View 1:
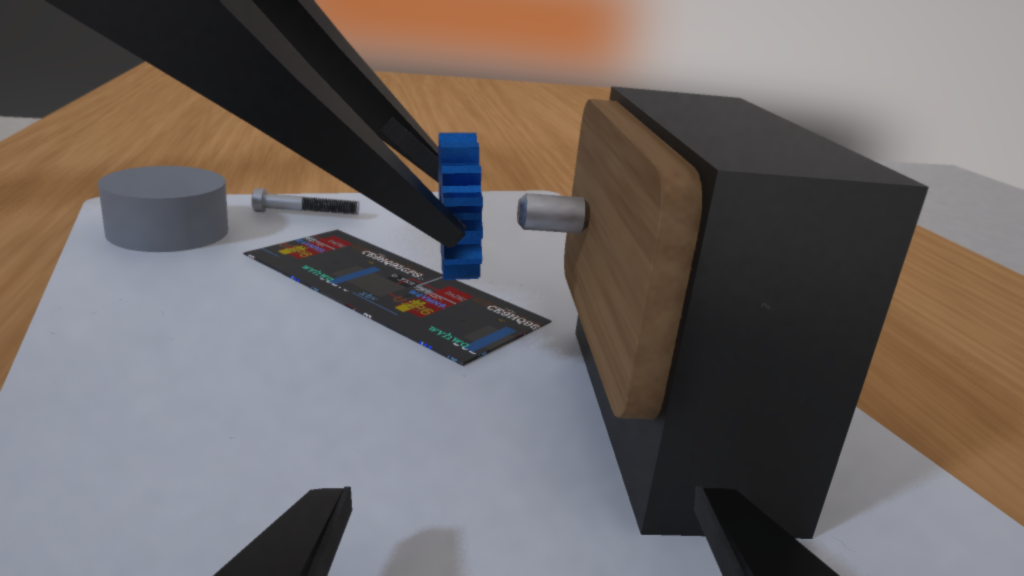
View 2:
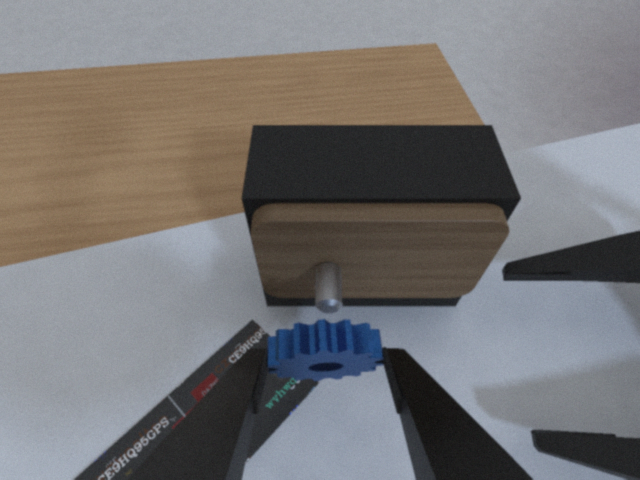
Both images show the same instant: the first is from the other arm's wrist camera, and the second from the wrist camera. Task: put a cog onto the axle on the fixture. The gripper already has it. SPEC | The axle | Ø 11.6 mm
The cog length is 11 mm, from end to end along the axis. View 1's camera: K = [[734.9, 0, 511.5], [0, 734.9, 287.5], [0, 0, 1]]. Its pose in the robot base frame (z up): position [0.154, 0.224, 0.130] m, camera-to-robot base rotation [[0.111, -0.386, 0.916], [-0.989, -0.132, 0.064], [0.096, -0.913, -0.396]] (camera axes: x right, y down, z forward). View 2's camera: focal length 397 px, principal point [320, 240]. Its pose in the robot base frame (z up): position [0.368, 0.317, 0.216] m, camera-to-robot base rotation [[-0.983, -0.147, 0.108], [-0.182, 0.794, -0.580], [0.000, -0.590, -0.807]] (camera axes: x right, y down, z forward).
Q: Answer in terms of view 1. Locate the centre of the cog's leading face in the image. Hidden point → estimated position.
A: [476, 206]
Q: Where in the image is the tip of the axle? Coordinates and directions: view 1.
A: [518, 210]
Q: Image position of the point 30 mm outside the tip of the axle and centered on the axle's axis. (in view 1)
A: [423, 204]
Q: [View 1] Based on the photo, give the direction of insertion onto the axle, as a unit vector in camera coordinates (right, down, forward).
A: [0.99, 0.06, 0.10]
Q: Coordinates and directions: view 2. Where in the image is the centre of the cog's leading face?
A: [324, 339]
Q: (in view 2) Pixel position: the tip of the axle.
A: [329, 309]
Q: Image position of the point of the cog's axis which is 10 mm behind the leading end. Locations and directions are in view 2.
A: [325, 363]
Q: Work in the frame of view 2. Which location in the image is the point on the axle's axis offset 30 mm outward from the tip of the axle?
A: [330, 380]
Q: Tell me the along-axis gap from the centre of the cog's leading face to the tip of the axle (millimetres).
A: 13 mm
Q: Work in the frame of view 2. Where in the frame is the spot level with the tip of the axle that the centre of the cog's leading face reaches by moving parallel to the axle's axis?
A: [324, 309]
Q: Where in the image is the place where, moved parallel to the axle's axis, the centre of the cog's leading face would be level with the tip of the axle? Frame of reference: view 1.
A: [517, 209]
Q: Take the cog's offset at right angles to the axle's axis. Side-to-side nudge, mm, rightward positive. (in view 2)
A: 2 mm
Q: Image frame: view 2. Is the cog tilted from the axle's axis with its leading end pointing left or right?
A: Left
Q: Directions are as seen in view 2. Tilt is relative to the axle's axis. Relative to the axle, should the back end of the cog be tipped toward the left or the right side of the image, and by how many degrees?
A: Toward the left side, 3.2 degrees
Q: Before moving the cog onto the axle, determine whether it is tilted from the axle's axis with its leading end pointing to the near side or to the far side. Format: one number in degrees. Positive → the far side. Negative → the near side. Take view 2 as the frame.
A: -4.4
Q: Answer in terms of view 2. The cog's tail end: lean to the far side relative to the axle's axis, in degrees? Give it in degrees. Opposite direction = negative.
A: 4.4
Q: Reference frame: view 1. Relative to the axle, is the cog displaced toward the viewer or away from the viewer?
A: Away from the viewer
